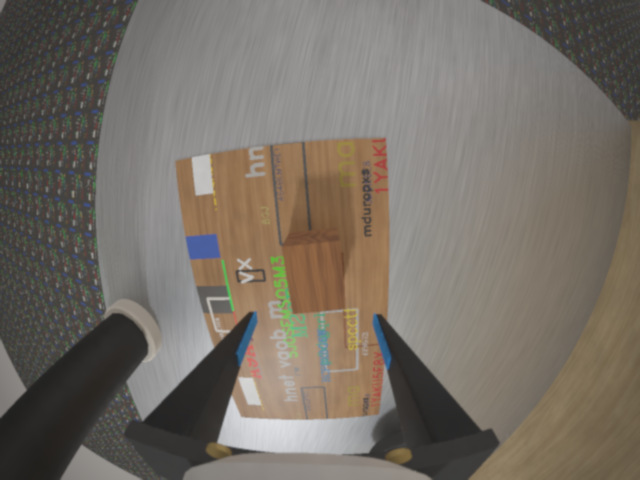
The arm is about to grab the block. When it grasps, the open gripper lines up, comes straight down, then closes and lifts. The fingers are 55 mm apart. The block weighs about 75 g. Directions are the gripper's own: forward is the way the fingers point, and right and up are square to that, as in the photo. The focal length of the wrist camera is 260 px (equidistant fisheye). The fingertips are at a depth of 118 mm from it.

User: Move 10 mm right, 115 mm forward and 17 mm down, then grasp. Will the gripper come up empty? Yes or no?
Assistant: Yes
